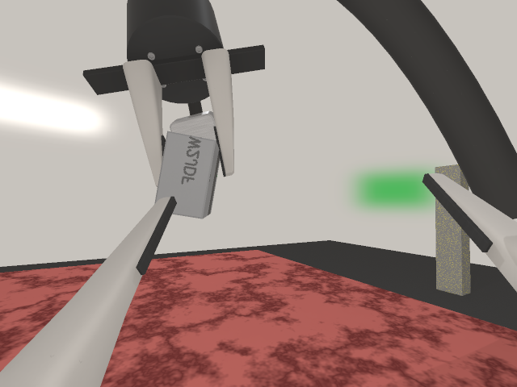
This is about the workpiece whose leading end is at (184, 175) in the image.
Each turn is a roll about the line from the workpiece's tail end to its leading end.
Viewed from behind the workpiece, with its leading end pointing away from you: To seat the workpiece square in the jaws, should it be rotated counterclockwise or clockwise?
Clockwise

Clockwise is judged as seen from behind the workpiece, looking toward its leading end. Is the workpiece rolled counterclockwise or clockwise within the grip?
Counterclockwise
